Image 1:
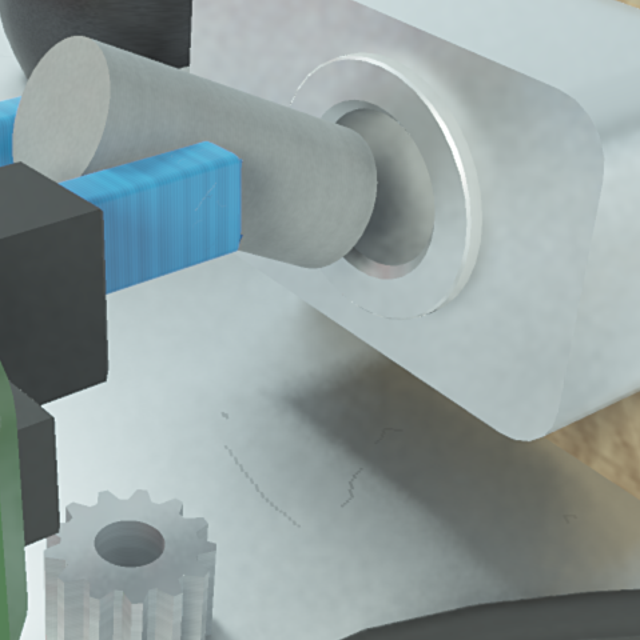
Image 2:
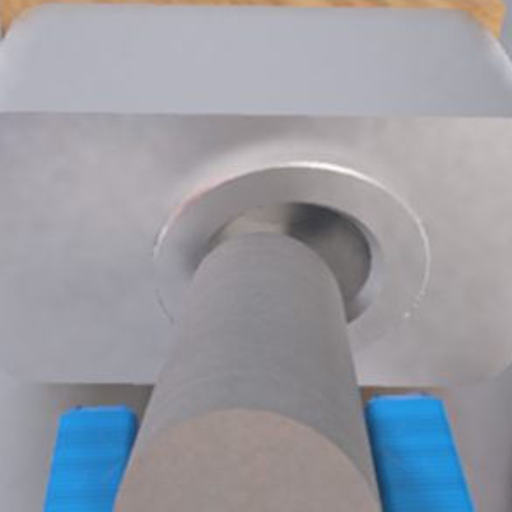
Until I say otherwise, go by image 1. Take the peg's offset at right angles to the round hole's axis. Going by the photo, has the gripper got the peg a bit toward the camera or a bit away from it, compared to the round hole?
A bit away from the camera, 4 mm.

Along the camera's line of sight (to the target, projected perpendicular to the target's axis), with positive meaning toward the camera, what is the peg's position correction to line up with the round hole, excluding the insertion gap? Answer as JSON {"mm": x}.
{"mm": 4}

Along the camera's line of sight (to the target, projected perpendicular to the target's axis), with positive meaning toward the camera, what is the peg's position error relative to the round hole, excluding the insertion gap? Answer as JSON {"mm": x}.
{"mm": -4}

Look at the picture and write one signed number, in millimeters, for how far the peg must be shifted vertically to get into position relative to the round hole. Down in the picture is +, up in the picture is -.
+1 mm

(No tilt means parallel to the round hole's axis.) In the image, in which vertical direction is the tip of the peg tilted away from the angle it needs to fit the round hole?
Down

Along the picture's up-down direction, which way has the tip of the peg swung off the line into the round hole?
Downward

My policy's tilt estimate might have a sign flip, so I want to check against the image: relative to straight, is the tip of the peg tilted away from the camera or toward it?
The tip is tilted away from the camera.

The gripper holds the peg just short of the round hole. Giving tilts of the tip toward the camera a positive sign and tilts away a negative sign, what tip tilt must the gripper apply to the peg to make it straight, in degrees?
+11°
